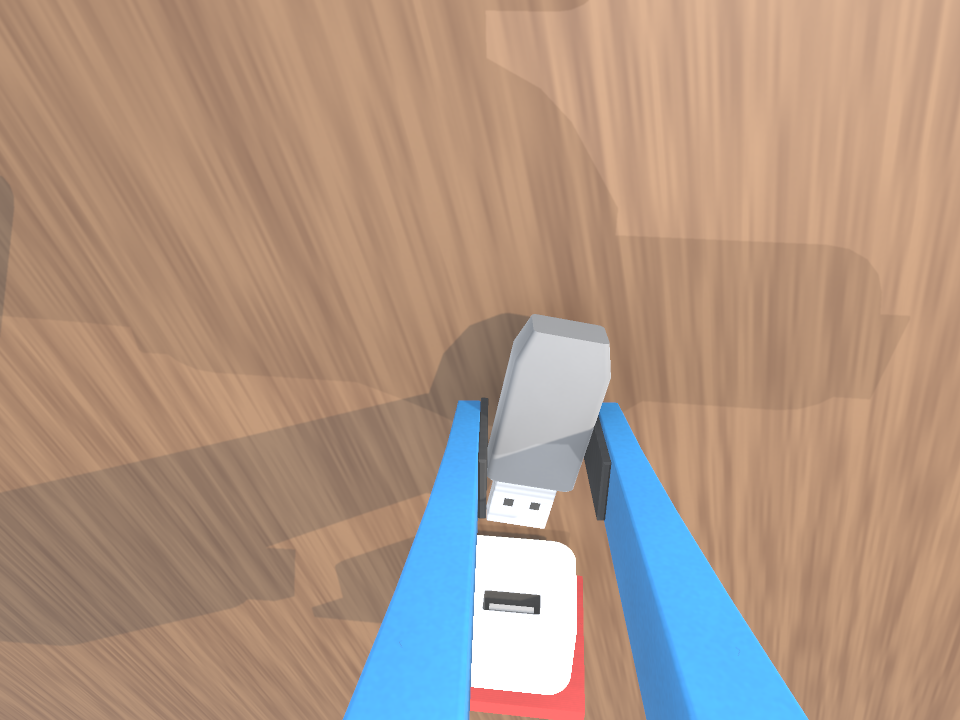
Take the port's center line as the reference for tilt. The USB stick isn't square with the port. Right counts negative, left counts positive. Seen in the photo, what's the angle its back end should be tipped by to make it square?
11.4°
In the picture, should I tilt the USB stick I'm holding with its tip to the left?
No
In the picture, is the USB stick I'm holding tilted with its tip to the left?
Yes
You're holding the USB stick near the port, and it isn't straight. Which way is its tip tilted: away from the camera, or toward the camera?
toward
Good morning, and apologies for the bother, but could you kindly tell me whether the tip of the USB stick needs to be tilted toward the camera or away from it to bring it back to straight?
Away
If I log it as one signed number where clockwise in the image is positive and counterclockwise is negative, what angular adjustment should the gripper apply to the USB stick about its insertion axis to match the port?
5.0°
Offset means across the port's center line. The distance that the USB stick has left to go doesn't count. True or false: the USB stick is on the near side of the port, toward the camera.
False
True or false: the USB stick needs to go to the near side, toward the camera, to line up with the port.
True
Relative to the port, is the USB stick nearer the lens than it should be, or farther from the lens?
Farther
